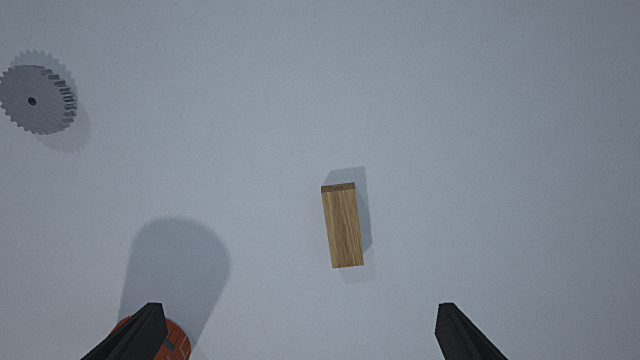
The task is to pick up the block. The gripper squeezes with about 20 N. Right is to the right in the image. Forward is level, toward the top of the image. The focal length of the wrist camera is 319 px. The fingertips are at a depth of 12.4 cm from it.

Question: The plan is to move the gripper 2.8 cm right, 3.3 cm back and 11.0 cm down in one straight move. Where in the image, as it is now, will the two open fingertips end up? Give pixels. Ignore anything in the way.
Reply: (278, 242) and (419, 242)

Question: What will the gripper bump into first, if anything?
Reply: Nothing
